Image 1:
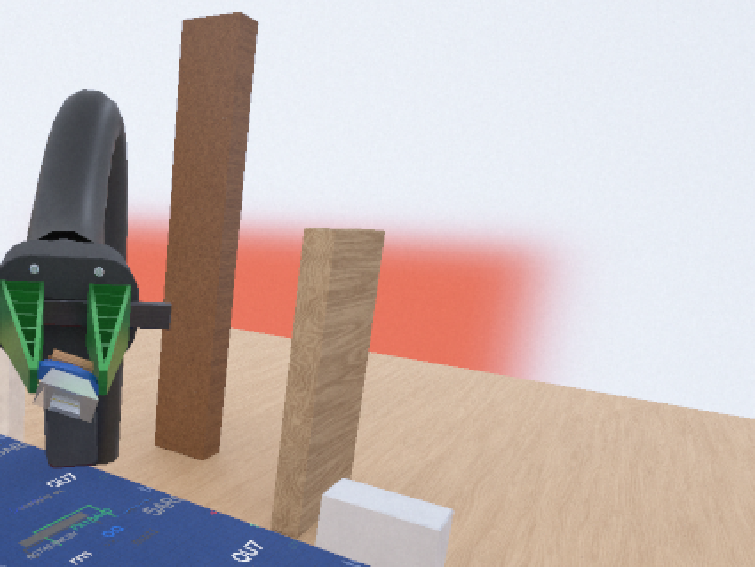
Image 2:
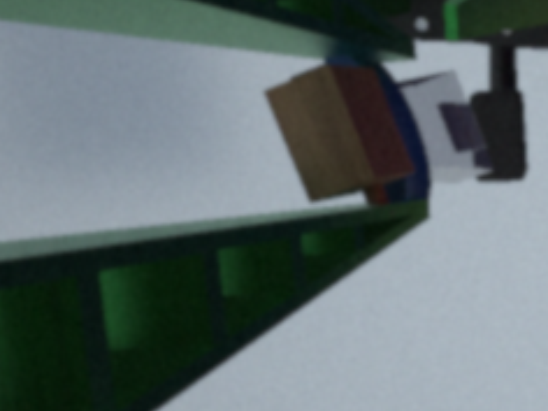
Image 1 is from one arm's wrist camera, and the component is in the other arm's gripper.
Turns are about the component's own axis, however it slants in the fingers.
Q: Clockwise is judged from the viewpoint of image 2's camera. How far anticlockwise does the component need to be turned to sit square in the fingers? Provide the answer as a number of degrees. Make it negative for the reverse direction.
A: -16.6
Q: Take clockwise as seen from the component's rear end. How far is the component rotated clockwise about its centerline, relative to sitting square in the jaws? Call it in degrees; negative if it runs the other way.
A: -16.6
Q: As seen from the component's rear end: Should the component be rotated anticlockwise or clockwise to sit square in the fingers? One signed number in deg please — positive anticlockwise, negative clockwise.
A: -16.6
